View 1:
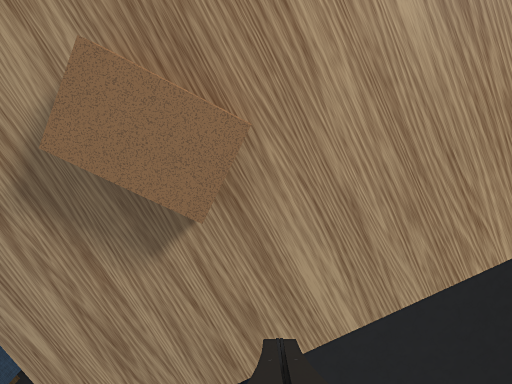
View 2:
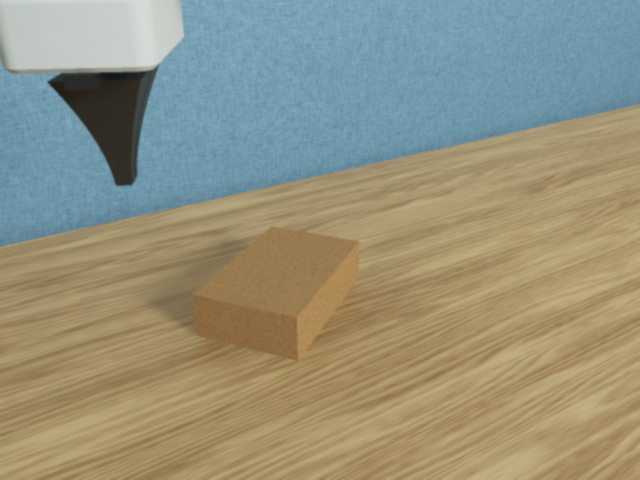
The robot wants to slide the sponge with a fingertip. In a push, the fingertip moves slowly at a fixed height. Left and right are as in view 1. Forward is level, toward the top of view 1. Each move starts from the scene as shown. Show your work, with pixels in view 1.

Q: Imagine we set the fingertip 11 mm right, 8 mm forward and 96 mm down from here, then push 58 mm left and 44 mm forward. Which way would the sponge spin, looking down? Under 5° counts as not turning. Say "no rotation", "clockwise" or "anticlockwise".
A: Center of mass: (152, 135)
Path: (282, 229) to (190, 162)
The line of the push goes through the center of mass.
That leaves almost no lever to turn it.
Answer: no rotation

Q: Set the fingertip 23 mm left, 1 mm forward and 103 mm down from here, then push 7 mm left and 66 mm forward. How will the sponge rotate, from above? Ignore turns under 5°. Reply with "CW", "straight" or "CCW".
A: Center of mass: (152, 135)
Path: (231, 236) to (219, 138)
Looking along the push, its line passes 40 mm right of the center of mass.
Pushing on the right turns it counterclockwise.
Answer: CCW

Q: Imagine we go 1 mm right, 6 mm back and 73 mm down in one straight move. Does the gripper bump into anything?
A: Path of the gripper's tip: (279, 346) to (268, 266)
Height above the table: 112 mm to 39 mm
Nothing is in the way.
Answer: No

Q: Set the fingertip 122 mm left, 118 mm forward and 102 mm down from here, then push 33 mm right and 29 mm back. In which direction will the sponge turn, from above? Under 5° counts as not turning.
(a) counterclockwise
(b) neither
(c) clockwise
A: Center of mass: (152, 135)
Path: (58, 50) to (120, 101)
Looking along the push, its line passes 3 mm left of the center of mass.
That leaves almost no lever to turn it.
Answer: b

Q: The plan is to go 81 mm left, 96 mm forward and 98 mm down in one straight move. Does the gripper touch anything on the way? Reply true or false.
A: Path of the gripper's tip: (279, 346) to (130, 88)
Height above the table: 112 mm to 14 mm
After 137 mm, a finger hits the sponge at (144, 105).
Answer: true

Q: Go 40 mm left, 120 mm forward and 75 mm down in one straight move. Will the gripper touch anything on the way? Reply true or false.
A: Path of the gripper's tip: (279, 346) to (190, 34)
Height above the table: 112 mm to 37 mm
Nothing is in the way.
Answer: false
